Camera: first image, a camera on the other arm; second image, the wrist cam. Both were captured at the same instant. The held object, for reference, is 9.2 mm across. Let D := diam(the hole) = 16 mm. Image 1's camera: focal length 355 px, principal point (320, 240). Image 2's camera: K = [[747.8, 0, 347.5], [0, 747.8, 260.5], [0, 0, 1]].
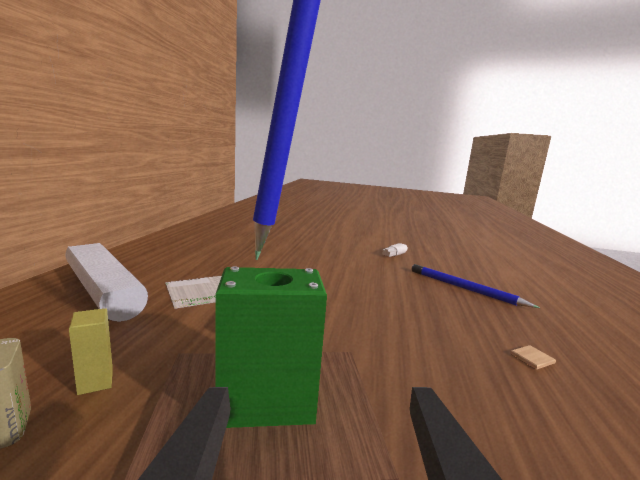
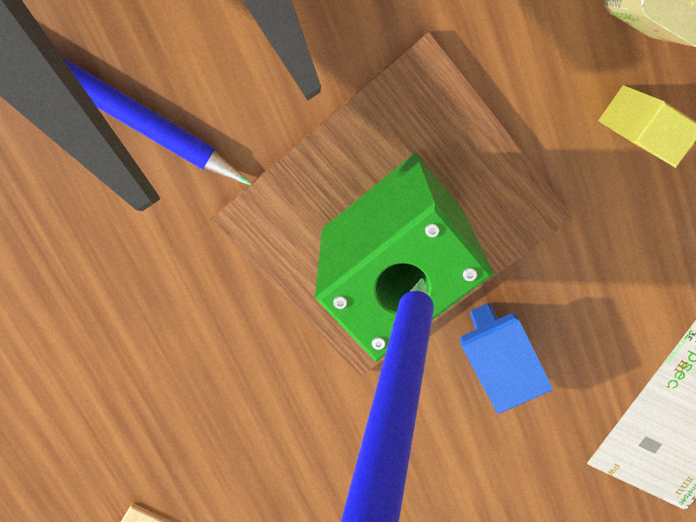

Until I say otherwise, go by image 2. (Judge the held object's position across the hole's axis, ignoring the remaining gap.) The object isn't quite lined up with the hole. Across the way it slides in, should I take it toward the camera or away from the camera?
away
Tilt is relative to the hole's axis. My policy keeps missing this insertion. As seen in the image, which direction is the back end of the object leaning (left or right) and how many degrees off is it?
Left, 10 degrees
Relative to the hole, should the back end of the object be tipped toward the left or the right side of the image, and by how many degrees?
Toward the right side, 10 degrees
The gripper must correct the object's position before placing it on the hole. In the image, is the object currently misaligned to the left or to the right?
To the right
